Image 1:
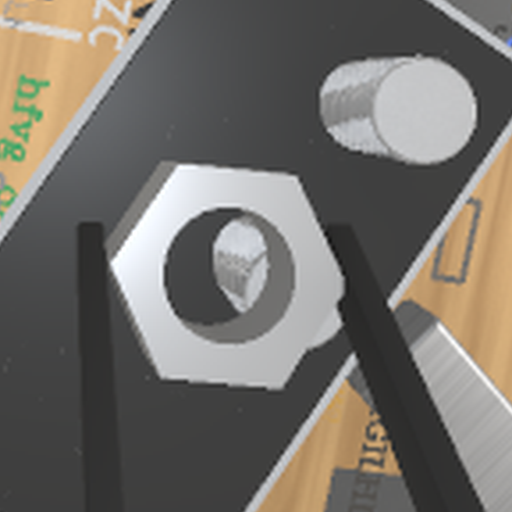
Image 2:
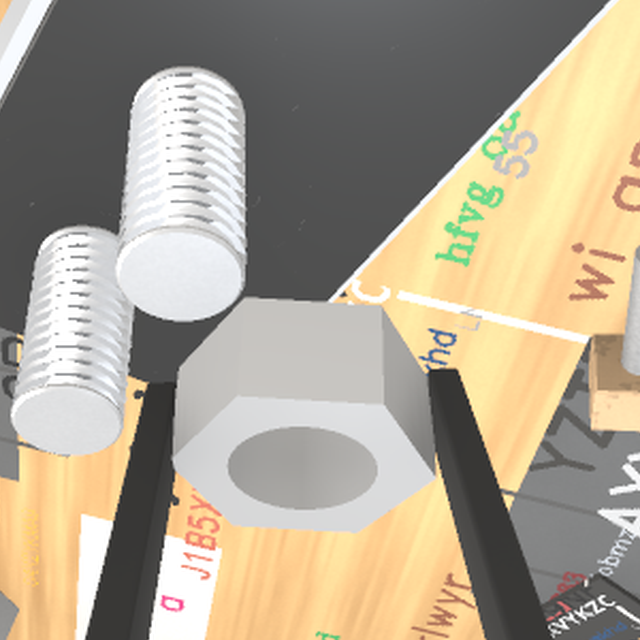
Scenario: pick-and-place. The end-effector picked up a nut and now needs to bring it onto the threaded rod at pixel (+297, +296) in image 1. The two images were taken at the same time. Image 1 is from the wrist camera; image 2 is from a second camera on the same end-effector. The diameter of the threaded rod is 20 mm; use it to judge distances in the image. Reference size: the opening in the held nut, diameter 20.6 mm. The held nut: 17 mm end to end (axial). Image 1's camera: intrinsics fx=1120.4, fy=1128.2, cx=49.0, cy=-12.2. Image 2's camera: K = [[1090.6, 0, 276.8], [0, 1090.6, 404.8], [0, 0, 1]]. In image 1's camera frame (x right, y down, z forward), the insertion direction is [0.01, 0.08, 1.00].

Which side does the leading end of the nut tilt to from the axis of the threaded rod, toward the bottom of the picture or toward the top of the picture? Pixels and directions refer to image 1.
Down
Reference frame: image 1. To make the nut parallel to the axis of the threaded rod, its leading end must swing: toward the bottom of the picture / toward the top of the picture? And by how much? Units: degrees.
Up, 2.5 deg
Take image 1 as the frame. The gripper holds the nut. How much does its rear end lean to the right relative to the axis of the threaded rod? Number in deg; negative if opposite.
+3.7
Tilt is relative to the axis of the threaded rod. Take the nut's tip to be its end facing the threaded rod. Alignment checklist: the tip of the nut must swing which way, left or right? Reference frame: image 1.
right
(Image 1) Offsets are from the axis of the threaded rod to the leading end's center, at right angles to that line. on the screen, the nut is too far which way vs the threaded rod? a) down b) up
b
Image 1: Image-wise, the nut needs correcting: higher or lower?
Lower
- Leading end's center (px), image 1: (207, 262)
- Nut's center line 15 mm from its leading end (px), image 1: (226, 273)
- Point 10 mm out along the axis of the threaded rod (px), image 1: (309, 307)
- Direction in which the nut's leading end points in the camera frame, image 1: [-0.06, 0.12, 0.99]
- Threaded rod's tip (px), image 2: (180, 278)
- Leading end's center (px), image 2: (305, 373)
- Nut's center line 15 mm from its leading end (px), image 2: (302, 458)
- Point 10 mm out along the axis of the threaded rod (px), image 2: (178, 327)
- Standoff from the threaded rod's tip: 13 mm
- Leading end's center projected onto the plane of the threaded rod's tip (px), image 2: (302, 310)
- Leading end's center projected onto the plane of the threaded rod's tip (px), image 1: (197, 250)
